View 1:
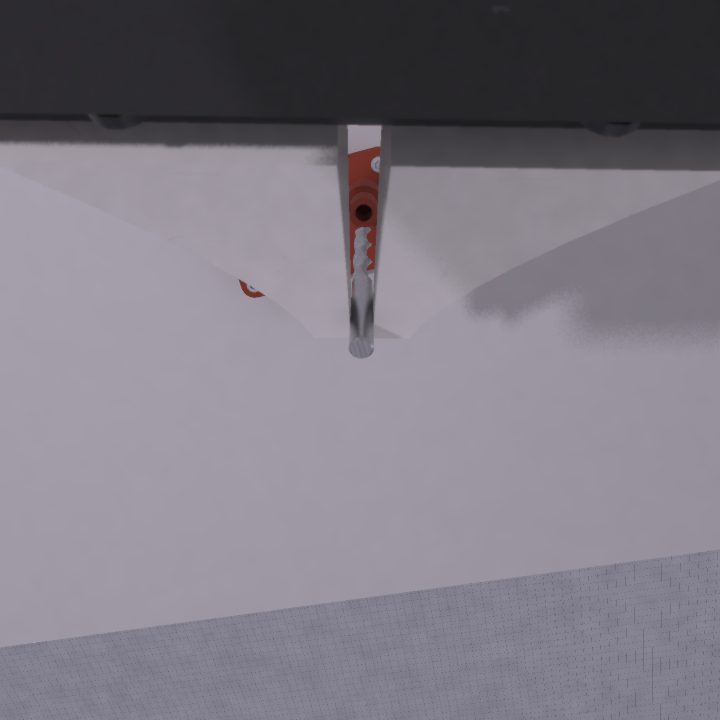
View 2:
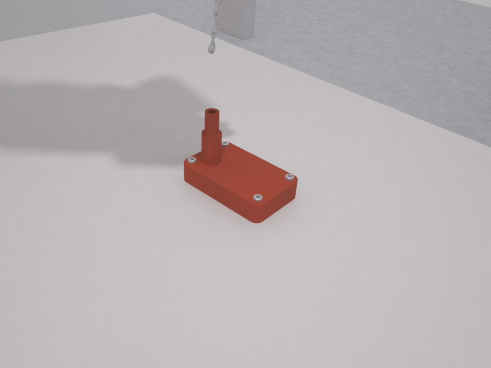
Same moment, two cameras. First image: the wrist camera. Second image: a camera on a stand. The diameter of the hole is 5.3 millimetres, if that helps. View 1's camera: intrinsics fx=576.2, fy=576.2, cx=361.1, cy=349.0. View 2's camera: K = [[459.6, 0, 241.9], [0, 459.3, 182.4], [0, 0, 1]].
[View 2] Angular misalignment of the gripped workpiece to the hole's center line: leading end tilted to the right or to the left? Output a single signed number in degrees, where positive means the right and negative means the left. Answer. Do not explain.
-8
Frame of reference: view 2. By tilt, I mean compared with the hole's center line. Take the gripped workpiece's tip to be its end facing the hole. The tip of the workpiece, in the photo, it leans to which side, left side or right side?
left
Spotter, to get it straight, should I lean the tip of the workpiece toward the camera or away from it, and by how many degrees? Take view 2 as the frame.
Away from the camera, 5°
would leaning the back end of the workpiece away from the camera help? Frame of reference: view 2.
no
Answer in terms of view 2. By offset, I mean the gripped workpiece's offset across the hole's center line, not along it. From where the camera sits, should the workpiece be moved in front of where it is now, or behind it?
behind
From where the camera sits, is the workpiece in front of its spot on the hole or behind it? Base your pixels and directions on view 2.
in front
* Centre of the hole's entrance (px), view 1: (363, 213)
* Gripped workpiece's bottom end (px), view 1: (363, 230)
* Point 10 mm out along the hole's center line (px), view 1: (363, 218)
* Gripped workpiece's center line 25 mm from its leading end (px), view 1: (362, 270)
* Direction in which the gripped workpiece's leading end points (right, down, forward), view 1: [0.01, -0.51, 0.86]
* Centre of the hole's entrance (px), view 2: (212, 111)
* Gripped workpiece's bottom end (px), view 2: (211, 53)
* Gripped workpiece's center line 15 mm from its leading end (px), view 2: (214, 26)
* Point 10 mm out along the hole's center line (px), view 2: (212, 96)
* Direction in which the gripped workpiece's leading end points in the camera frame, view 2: [-0.18, 0.85, 0.49]
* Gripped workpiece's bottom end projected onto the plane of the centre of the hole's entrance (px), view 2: (210, 111)
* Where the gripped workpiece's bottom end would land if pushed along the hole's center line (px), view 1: (363, 208)
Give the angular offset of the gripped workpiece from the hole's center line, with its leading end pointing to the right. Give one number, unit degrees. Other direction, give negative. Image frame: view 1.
0
